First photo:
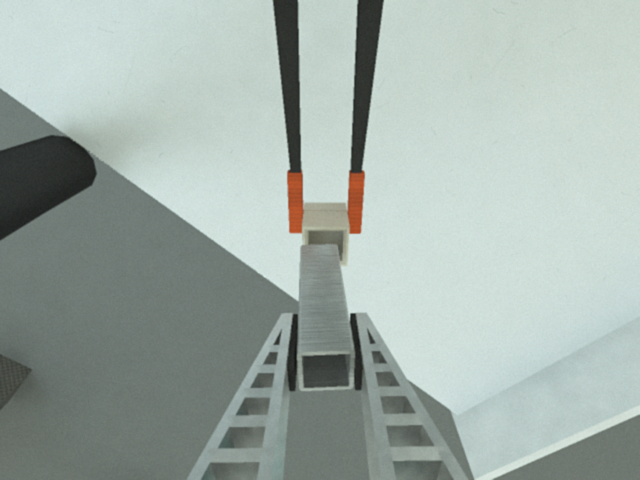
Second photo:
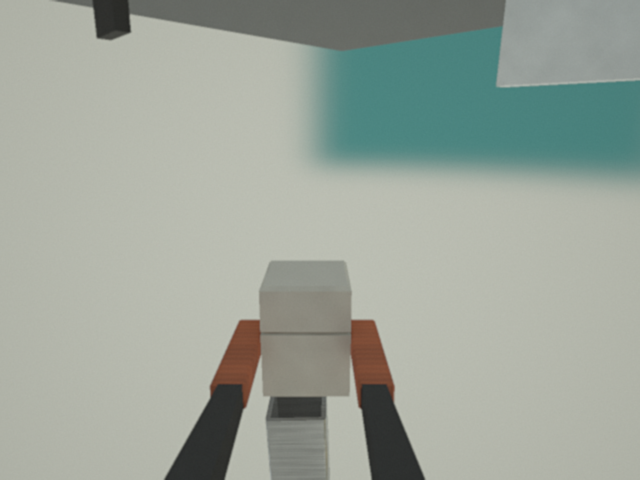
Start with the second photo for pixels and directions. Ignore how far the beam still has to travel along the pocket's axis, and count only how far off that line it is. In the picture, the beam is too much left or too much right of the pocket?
Too much left
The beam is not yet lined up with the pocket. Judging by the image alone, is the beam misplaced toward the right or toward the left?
Toward the left
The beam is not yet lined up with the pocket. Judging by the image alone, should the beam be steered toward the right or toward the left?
Toward the right
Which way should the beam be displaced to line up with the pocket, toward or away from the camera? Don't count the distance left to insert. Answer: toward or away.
toward
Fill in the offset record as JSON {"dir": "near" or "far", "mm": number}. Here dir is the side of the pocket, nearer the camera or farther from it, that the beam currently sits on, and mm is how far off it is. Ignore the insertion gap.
{"dir": "far", "mm": 1}
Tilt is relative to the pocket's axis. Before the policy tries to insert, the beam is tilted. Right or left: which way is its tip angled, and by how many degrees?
Left, 2 degrees
